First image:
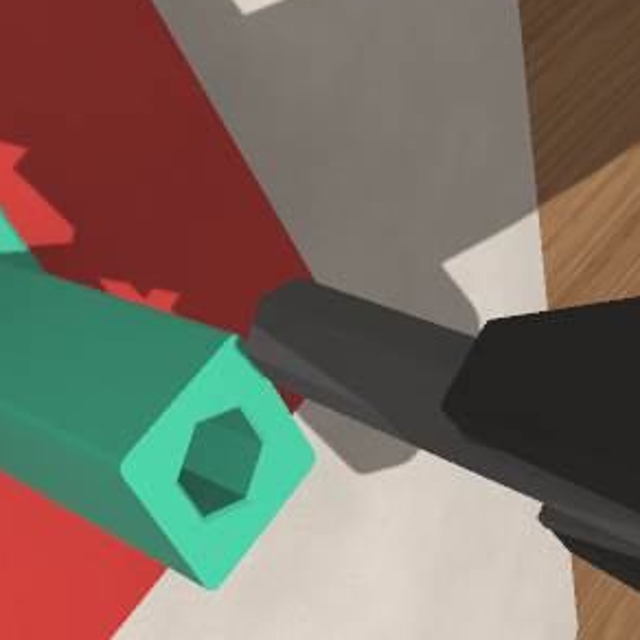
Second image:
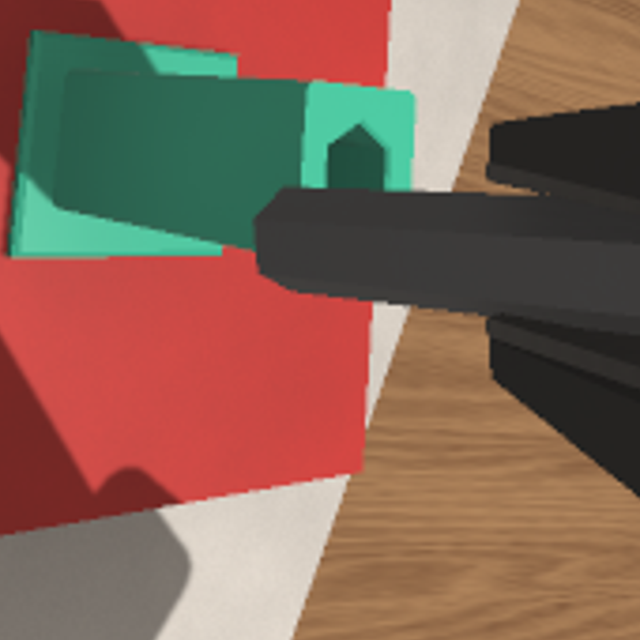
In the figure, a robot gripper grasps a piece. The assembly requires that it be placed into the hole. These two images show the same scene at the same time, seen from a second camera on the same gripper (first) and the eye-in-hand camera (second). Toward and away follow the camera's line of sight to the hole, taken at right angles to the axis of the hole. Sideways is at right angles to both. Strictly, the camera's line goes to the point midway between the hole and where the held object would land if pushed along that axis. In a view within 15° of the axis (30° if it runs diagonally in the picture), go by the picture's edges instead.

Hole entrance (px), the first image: (224, 462)
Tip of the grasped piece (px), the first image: (282, 328)
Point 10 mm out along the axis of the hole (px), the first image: (284, 489)
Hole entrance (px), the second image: (359, 172)
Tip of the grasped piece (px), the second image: (286, 238)
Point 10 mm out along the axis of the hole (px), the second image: (417, 180)
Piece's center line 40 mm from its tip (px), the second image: (575, 261)
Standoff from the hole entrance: 2.2 mm
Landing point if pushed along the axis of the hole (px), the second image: (273, 236)
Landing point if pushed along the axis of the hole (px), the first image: (269, 324)
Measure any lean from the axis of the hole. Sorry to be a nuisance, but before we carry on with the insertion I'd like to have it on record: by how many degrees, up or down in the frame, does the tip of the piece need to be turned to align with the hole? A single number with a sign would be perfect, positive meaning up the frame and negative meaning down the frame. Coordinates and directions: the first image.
-3°
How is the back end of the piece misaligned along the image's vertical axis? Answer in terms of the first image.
Tilted down
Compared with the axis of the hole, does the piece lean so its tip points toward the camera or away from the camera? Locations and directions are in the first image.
Toward
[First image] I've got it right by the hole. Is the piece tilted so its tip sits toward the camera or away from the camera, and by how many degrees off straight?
Tip toward the camera, 3°
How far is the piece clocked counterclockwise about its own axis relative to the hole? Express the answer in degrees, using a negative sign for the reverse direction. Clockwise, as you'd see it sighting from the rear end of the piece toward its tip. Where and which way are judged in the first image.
+9
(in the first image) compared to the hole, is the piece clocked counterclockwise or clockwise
counterclockwise
